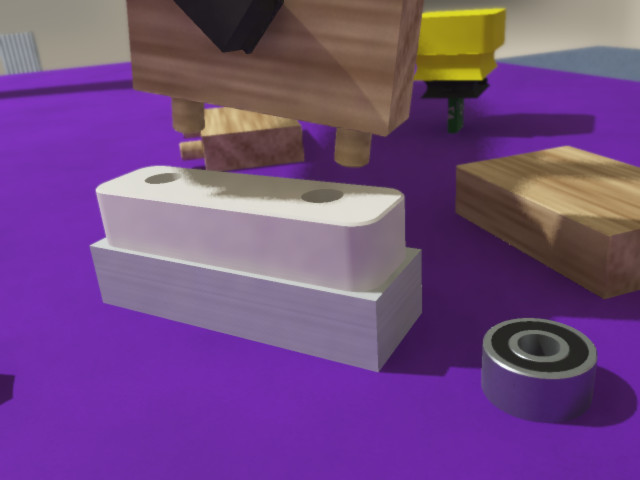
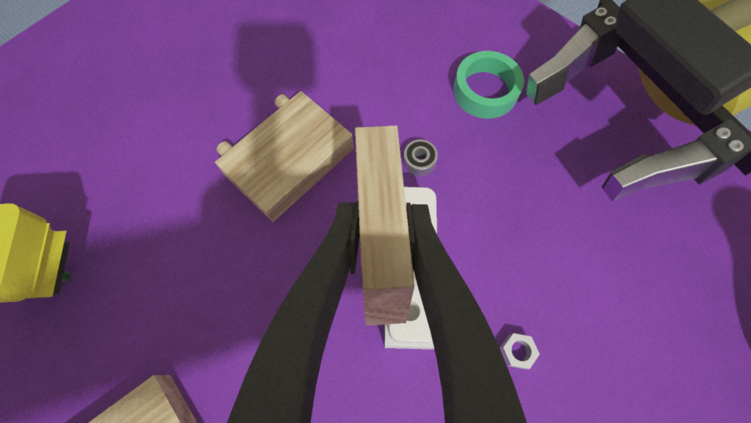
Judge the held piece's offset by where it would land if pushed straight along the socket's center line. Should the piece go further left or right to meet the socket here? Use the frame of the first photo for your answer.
left
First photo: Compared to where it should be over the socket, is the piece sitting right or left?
right
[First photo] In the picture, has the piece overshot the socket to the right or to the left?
It has overshot to the right.
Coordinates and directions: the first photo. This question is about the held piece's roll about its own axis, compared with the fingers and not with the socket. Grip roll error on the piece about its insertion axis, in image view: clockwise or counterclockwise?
counterclockwise
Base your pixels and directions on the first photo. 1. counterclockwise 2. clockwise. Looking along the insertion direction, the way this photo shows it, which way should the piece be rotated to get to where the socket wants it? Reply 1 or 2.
2
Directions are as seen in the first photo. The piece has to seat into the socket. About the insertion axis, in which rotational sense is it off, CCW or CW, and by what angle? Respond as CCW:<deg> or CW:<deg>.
CCW:5.0
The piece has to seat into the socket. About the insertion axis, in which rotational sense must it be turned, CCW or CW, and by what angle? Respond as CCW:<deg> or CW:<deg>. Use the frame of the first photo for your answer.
CW:5.0
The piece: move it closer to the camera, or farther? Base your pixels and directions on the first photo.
Closer
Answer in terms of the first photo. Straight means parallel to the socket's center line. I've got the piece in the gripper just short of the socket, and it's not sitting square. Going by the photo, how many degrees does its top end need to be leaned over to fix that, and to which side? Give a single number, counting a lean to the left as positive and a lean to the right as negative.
6.9°
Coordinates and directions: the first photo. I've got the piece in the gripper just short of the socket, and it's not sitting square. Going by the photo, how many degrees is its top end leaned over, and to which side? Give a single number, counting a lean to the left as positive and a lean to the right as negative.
-6.9°
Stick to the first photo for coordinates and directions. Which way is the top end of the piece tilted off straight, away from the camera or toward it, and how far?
Toward the camera, 5.2 degrees
